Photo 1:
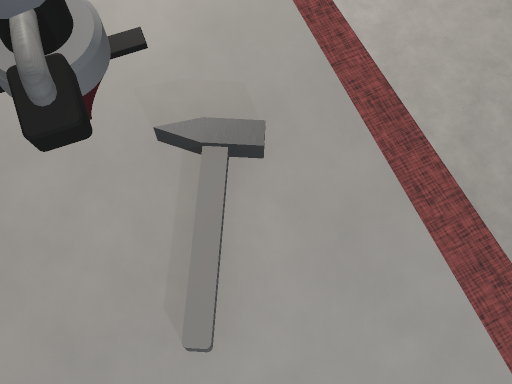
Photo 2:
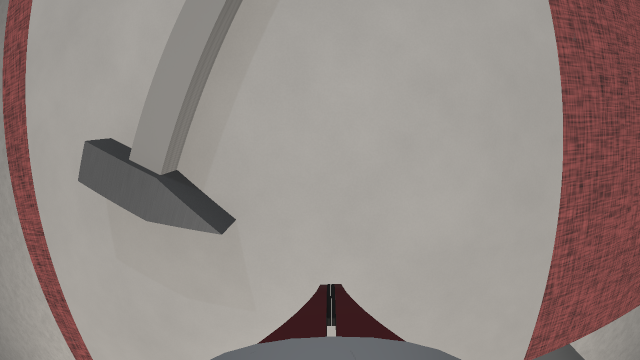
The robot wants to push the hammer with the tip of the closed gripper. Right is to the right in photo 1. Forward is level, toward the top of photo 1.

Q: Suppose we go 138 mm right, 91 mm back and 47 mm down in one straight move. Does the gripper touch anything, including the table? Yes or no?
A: Yes
